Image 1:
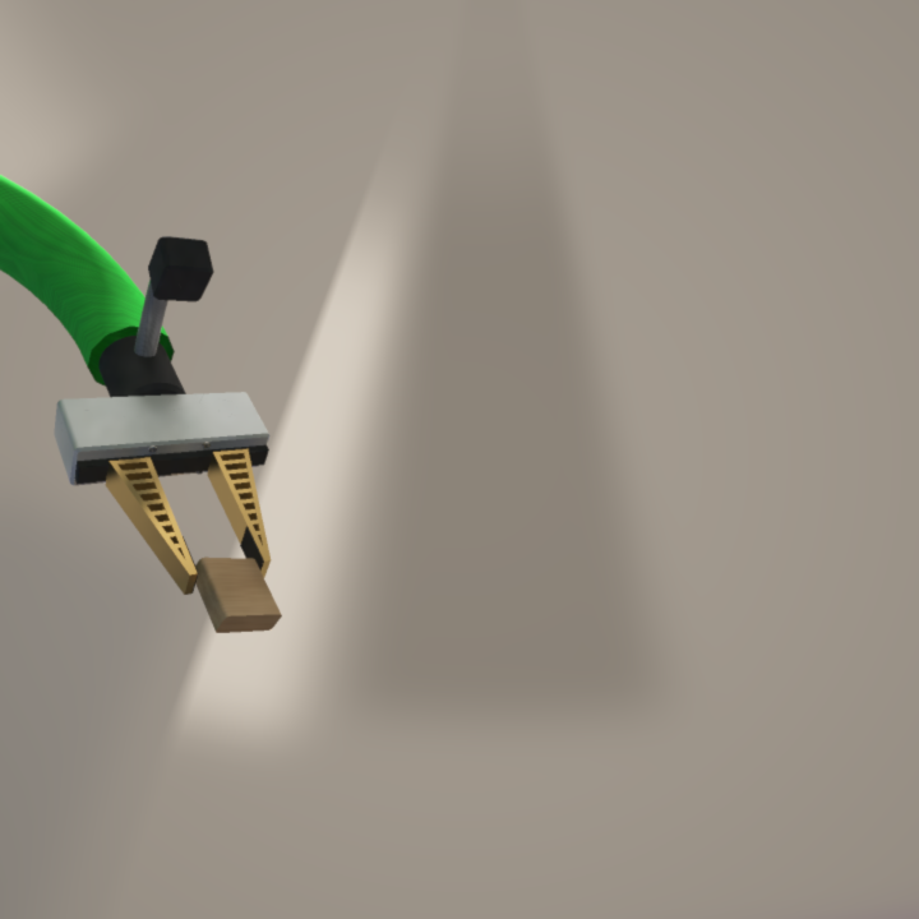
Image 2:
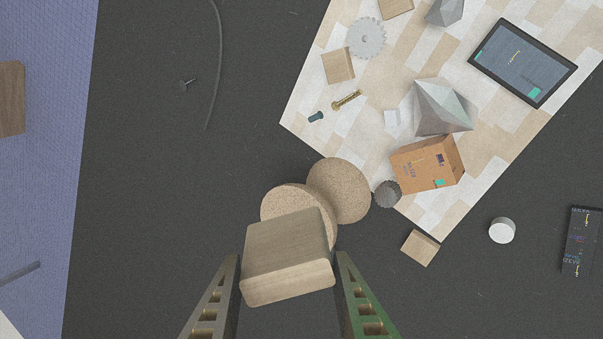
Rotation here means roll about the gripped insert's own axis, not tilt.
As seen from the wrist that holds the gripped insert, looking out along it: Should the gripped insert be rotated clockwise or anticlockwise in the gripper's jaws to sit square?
clockwise
